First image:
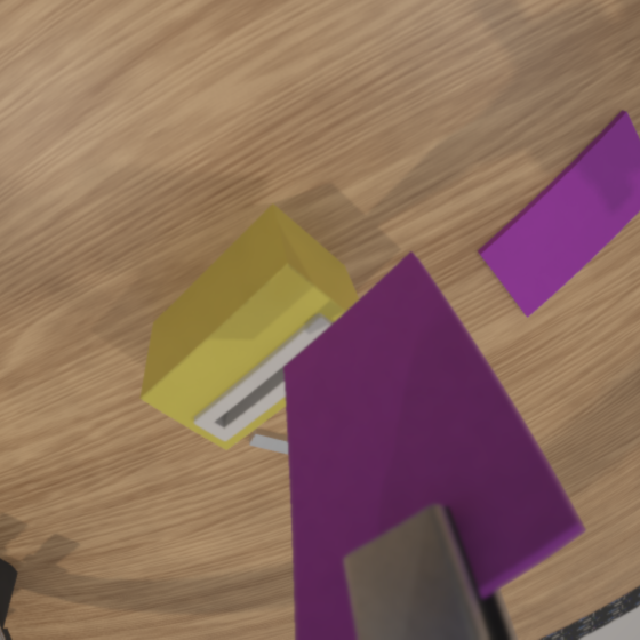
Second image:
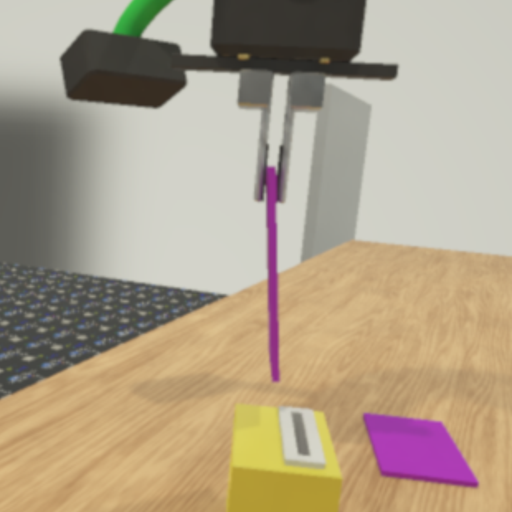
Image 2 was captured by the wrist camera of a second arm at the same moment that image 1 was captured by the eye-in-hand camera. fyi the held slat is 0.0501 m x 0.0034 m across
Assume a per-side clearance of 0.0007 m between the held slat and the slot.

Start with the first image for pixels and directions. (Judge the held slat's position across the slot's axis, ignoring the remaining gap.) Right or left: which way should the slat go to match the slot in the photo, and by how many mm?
Left, 29.2 mm

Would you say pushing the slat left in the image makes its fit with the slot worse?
No

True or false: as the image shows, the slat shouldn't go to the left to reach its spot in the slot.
False

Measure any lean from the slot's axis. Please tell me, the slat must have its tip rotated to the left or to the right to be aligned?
To the left.

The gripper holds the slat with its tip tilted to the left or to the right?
The tip is tilted to the right.

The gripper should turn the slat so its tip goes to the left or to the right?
So the tip goes to the left.

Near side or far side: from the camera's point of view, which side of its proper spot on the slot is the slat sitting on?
Near side

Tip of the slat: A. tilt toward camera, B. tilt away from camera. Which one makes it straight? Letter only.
A

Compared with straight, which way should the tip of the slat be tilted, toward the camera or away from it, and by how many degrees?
Toward the camera, 6.3°
